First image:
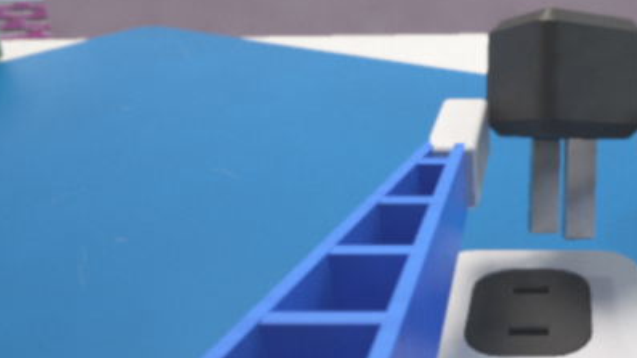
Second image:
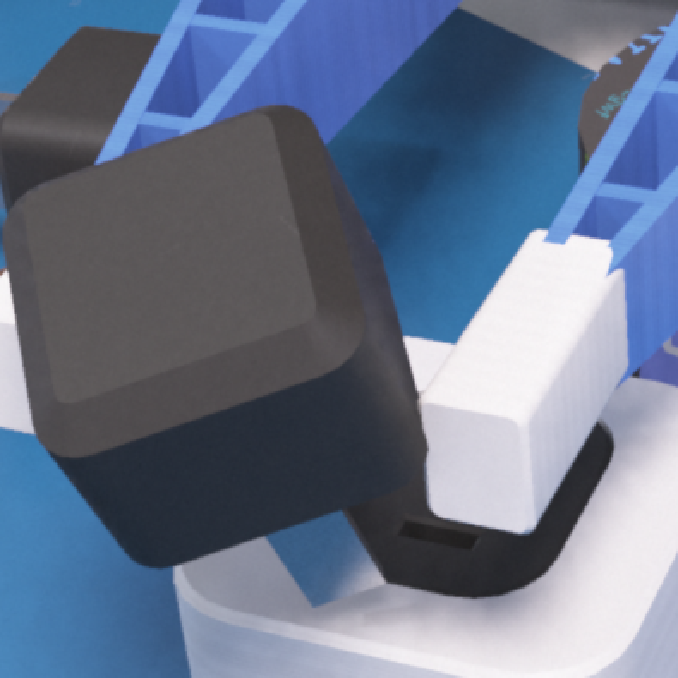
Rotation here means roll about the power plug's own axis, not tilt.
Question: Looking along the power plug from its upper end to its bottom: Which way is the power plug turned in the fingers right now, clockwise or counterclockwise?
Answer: Counterclockwise
